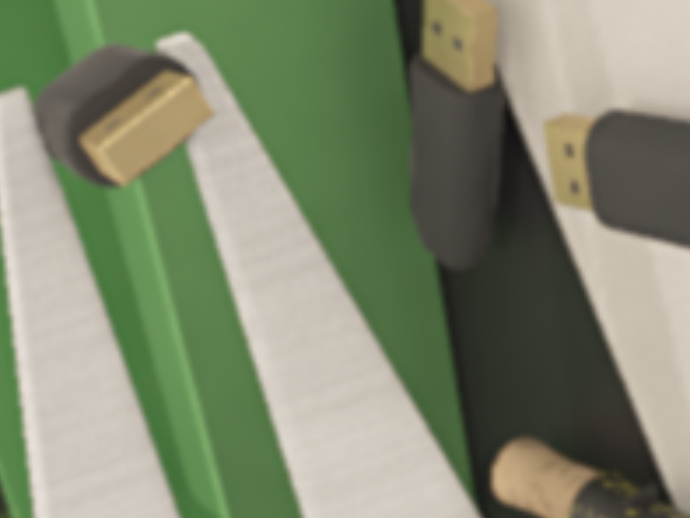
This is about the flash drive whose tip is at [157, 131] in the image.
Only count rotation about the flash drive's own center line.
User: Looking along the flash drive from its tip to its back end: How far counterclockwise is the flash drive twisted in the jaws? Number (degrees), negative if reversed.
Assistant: 17.5
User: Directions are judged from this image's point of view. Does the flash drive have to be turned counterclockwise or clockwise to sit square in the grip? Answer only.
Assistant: Clockwise
